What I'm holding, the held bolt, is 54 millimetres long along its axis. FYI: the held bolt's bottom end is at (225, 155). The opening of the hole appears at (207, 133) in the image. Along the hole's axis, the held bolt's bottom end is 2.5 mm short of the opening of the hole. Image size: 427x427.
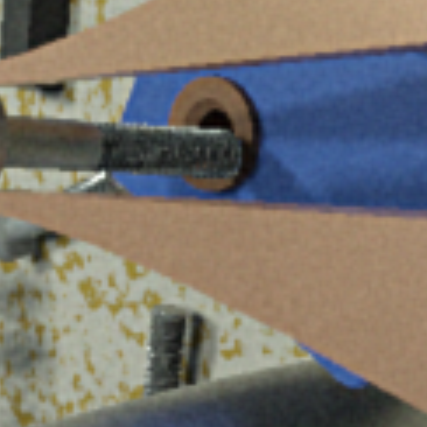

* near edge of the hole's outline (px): (226, 133)
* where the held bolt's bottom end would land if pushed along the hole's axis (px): (236, 154)
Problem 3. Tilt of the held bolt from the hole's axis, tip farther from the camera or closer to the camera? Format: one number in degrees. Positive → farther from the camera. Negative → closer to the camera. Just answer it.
-1
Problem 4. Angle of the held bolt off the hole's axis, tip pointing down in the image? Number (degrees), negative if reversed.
4
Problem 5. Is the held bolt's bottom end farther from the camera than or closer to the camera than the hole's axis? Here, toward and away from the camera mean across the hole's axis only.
closer
